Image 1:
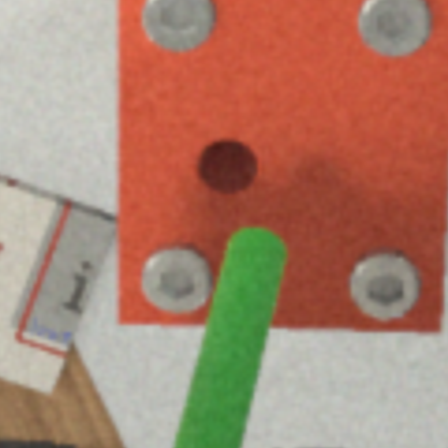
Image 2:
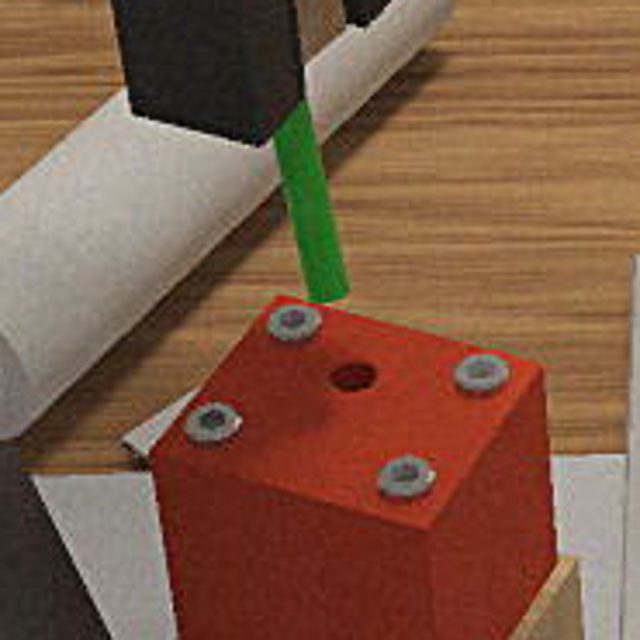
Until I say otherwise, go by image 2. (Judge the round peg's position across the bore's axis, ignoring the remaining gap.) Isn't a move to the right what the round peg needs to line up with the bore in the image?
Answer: Yes
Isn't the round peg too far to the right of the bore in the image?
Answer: No
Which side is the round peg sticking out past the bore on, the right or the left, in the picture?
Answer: left
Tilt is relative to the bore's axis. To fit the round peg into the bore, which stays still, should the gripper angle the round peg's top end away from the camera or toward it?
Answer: Angle the top end 14 degrees toward the camera.
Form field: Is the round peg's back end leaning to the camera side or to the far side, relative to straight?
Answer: The back end leans 14° to the far side.
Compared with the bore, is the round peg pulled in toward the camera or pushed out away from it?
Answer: Pulled in
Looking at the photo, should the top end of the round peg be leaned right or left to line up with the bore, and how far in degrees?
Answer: Right, 5°
